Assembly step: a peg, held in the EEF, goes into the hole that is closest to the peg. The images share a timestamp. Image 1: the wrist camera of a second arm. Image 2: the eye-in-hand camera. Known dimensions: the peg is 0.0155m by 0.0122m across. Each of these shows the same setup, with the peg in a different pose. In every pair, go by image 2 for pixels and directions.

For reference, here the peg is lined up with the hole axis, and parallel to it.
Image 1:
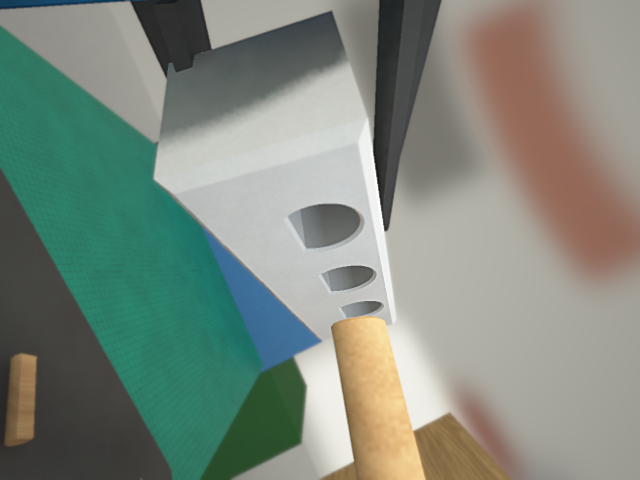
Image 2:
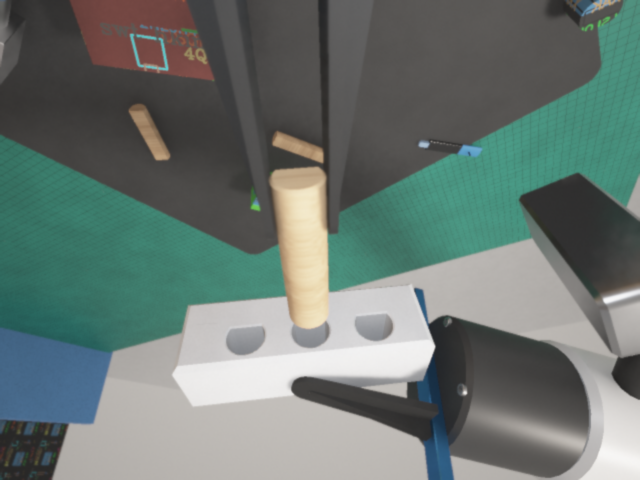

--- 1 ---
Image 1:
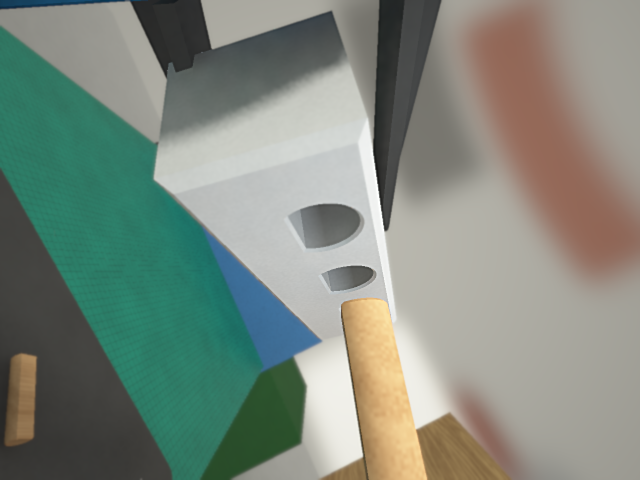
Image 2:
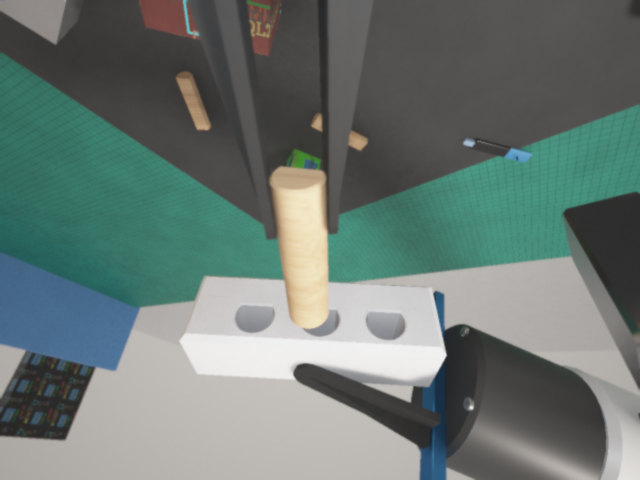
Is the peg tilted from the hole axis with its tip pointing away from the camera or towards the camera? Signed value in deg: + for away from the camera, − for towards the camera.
-2

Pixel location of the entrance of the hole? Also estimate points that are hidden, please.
(319, 317)

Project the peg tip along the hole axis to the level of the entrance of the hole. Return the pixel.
(309, 320)
